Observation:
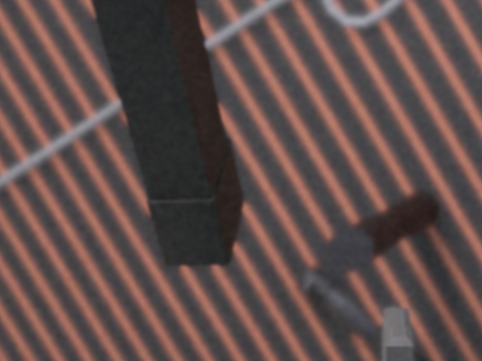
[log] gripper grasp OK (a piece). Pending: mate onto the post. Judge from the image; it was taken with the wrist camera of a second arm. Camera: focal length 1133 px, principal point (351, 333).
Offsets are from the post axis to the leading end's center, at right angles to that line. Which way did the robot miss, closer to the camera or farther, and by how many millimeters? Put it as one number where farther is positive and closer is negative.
+11.3 mm

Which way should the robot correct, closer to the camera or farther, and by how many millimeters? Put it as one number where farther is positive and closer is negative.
-11.3 mm

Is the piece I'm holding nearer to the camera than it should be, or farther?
It's farther than it should be.

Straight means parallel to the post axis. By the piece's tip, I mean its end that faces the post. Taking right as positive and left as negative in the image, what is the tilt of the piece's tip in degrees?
6°

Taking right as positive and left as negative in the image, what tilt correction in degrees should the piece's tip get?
-6°

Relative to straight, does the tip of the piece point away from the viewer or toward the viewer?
away

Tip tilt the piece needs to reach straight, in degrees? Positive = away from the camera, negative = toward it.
-8°

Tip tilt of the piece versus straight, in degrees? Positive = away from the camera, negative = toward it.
+8°

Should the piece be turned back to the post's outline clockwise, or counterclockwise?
counterclockwise

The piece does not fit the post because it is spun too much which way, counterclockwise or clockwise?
clockwise

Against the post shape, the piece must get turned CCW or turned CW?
CCW

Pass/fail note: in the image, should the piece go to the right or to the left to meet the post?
To the right
